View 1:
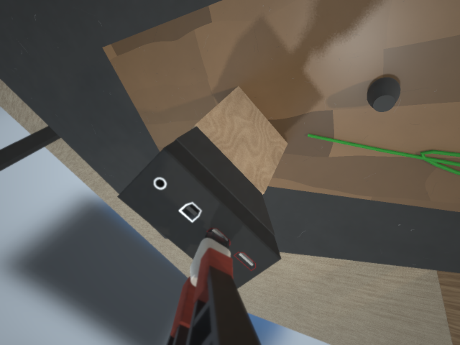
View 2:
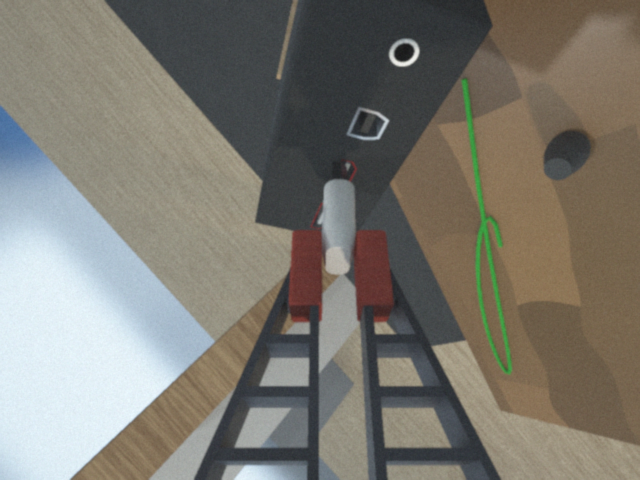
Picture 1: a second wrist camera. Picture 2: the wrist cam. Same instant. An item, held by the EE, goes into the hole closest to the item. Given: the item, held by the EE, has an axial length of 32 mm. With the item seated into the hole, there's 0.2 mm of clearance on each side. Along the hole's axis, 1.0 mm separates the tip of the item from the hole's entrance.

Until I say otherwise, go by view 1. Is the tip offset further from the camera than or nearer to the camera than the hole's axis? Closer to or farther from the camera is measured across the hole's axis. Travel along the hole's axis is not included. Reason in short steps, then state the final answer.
View 1: tip at (218, 239), hole at (220, 237)
View 2: tip at (339, 179), hole at (342, 177)
Let g be the gap along the axis, d the offset away from view 1's camera, and s the offset to the right in view 1
s ≈ -0.8 mm
In view 1 it looks 1.2 mm out along the axis: 0.6 g + 0.8 d = 1.2
In view 2 it looks -1.1 mm across the axis (right is positive): -0.92 d + 0.4 s = -1.1
Solving: g = 0.9 mm, d = 0.8 mm
Answer: Further
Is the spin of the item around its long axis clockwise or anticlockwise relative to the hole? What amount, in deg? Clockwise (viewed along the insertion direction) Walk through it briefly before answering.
Across its tip, its midline runs from (207, 232) to (229, 245)
Matched to the hole, that would run from (209, 230) to (226, 248)
So it's rolled about 16° anticlockwise
Answer: Anticlockwise, 16°
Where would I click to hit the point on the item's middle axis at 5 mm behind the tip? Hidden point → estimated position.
(216, 244)
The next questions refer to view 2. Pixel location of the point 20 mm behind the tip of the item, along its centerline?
(338, 226)
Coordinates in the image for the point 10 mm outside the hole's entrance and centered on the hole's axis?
(341, 202)
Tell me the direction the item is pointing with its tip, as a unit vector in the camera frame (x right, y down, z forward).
[0.04, -0.76, 0.65]
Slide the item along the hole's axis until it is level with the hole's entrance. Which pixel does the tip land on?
(339, 176)
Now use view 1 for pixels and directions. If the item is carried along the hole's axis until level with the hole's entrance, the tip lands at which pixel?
(218, 238)
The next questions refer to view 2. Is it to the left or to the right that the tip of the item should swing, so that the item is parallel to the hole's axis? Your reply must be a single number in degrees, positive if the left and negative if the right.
-1
